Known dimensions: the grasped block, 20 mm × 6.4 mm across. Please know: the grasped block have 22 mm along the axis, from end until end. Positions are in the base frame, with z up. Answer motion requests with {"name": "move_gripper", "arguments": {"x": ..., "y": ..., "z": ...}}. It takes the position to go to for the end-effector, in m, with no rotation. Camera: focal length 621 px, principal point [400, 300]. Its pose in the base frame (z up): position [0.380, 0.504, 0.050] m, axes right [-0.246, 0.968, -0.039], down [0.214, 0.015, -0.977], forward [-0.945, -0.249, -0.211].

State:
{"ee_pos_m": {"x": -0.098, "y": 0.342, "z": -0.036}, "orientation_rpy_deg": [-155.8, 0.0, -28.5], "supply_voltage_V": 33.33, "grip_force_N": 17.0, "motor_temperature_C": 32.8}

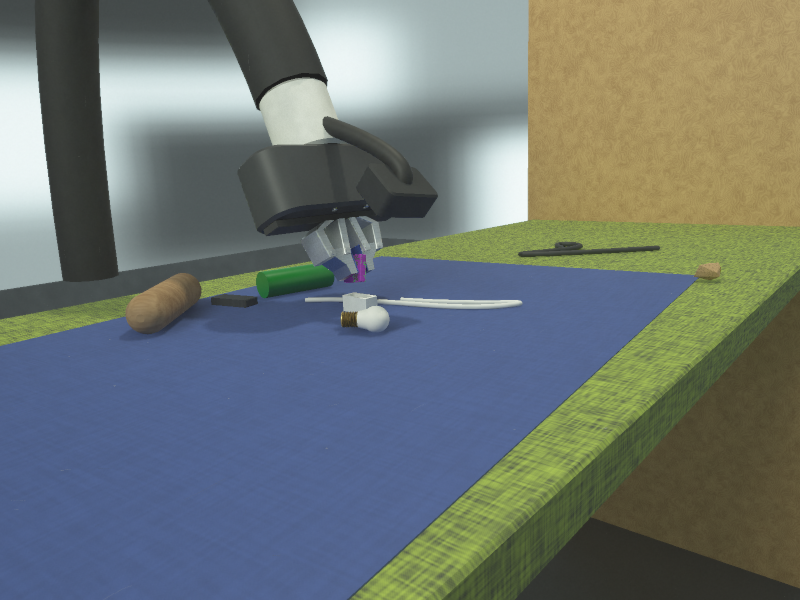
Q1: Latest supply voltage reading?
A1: 33.33 V
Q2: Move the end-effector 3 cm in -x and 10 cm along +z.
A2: {"name": "move_gripper", "arguments": {"x": -0.128, "y": 0.342, "z": 0.064}}
